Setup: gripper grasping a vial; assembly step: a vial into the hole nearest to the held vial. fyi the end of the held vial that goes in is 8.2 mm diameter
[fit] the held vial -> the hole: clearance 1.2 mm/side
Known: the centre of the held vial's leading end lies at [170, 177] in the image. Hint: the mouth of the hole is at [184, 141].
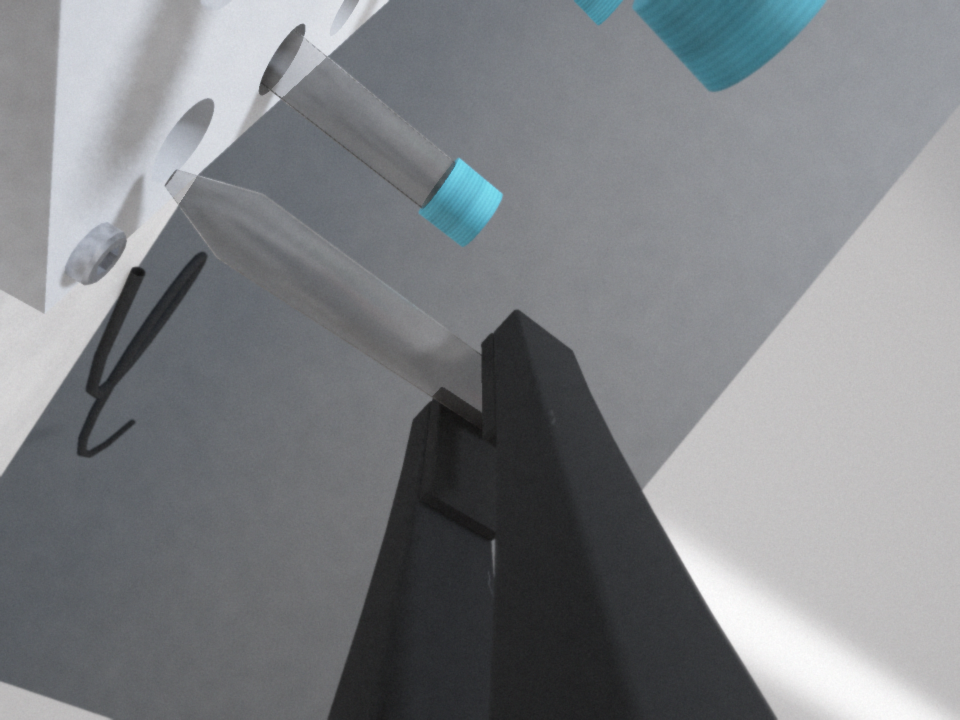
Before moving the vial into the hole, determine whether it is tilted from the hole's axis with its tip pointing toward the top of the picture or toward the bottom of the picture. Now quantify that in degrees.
1° up
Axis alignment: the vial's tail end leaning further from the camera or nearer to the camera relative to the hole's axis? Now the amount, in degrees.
9° further
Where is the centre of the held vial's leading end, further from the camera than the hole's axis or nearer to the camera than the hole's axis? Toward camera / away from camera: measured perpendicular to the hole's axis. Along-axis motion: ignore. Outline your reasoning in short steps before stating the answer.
Tip at [170, 177], hole at [184, 141]
Gap along the axis ≈ 2.5 mm
Pushed straight in, it lands at [146, 161]
Its miss has a component of 19.3 px nearer to the camera
Scale that way ≈ 3.2 px/mm
Offset = 19.3 / 3.2 = 6.0 mm
=> Nearer
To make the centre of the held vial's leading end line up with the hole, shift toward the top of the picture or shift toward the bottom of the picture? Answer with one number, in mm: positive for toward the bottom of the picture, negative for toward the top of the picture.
-3.8
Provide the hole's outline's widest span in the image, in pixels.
100
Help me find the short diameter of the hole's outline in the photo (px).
31
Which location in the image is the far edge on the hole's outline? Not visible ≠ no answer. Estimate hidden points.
[194, 150]
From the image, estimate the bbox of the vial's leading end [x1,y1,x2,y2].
[164, 169, 176, 186]
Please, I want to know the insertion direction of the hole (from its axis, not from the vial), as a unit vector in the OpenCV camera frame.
[-0.78, -0.54, -0.32]
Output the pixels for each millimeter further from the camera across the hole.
2.9
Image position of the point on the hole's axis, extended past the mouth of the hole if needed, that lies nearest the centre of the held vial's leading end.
[205, 156]
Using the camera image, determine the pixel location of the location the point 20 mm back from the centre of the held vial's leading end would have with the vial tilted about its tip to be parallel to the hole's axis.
[346, 296]
